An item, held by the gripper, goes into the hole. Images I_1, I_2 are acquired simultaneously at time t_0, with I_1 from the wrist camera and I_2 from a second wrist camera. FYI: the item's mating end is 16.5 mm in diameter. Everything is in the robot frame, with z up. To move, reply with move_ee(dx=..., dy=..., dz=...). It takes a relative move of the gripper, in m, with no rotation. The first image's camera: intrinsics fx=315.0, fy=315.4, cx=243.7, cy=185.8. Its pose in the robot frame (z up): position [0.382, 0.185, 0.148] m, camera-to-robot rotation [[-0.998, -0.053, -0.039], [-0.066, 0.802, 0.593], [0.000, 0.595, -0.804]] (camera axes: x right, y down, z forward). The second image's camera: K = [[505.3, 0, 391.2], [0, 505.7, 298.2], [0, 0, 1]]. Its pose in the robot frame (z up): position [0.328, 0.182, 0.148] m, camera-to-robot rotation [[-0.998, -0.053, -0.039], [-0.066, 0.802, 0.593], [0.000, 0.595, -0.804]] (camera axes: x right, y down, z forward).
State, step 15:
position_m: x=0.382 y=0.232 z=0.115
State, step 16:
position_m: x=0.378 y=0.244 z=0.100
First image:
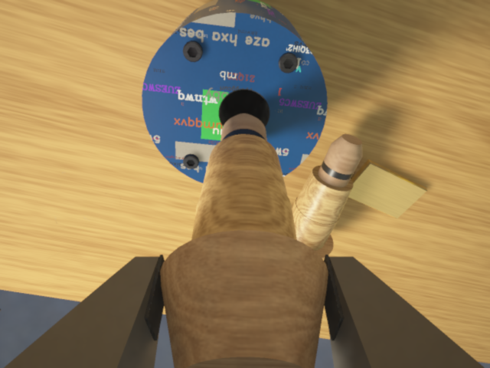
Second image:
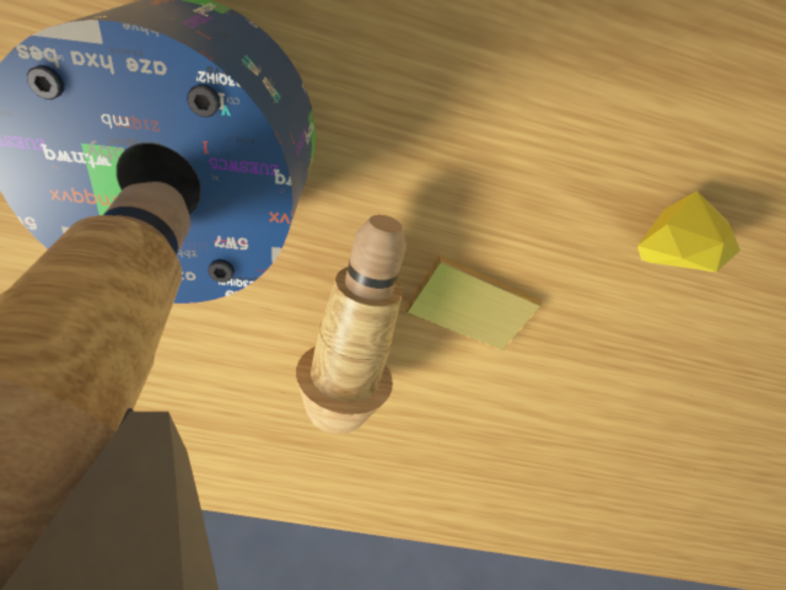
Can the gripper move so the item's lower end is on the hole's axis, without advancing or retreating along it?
move_ee(dx=0.000, dy=-0.004, dz=0.000)
